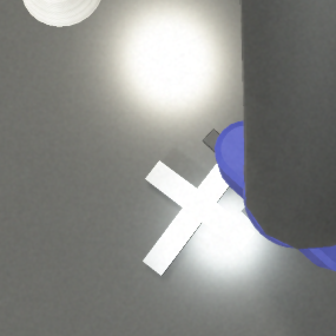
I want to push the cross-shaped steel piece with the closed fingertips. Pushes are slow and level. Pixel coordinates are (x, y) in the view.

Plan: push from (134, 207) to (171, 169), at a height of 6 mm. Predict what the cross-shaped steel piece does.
It slides, and turns clockwise by about 25° (seen from above).
